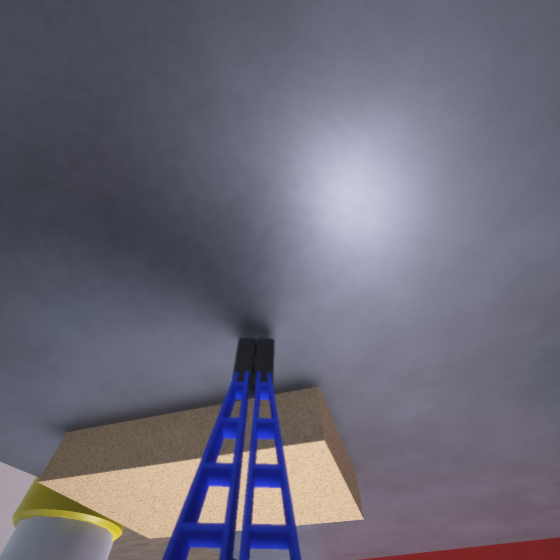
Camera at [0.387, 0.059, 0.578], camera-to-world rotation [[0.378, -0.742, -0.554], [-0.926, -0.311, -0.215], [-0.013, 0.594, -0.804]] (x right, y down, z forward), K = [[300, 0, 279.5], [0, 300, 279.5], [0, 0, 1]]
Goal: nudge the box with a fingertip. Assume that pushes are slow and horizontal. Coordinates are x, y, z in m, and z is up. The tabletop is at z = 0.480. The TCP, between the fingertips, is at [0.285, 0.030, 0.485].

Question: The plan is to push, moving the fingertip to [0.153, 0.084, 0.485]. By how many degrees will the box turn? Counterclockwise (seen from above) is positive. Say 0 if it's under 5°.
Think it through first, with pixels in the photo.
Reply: The push goes from [256, 344] to [114, 446].
In the photo, it goes mostly left.
The center of mass is at [218, 476]. Projected to the push's height, it's at [220, 461].
The push's line passes above the center of mass.
Pushing left, above the center of mass, turns it counterclockwise.
Answer: 14

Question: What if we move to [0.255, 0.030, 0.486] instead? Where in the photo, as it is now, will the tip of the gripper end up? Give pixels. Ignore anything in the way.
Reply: [236, 382]
